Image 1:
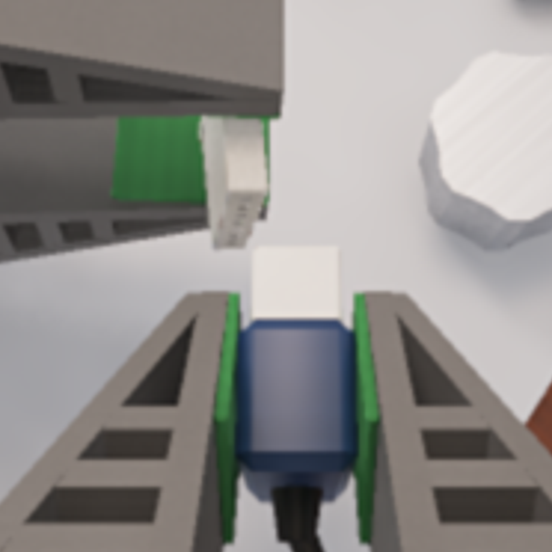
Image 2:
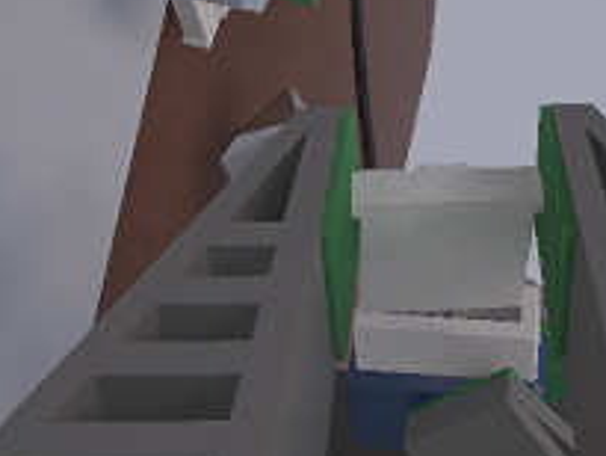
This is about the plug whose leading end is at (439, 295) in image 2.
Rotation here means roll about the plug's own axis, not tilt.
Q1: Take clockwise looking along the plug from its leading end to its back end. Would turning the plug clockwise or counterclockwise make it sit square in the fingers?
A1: Counterclockwise

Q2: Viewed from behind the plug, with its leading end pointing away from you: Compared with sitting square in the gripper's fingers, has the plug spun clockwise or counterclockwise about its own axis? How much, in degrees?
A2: 5° counterclockwise

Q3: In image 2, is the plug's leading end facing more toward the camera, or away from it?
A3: Away

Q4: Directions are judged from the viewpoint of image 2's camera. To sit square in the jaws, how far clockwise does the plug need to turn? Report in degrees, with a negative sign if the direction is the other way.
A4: 5
